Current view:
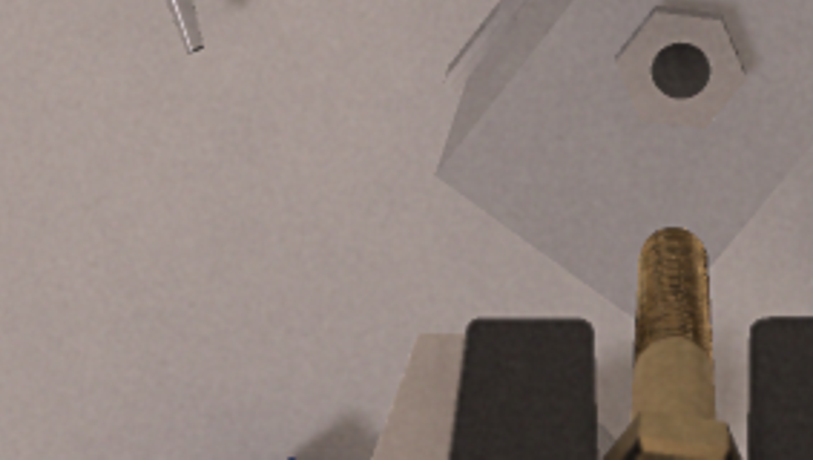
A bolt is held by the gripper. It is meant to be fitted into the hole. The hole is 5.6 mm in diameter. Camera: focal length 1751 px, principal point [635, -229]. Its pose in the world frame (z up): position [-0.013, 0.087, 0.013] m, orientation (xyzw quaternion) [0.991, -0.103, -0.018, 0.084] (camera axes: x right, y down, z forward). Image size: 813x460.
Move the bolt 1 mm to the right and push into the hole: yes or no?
No. Swing the bolt's rear end 5.7° further from the camera, pivoting on its tip. Then make that move, and push it straight in.
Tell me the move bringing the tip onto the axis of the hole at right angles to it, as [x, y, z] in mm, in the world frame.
[0.8, -0.1, 0.0]
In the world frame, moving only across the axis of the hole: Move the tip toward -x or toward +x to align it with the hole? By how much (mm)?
+x, 1 mm
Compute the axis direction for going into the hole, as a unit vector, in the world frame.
[0.00, 0.00, -1.00]
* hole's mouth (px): [680, 70]
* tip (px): [673, 258]
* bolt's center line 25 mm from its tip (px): [673, 411]
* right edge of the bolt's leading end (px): [707, 258]
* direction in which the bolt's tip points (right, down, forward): [0.02, -0.07, 1.00]
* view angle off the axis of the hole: 19.5°
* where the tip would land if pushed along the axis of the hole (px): [671, 72]
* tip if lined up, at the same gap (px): [684, 257]
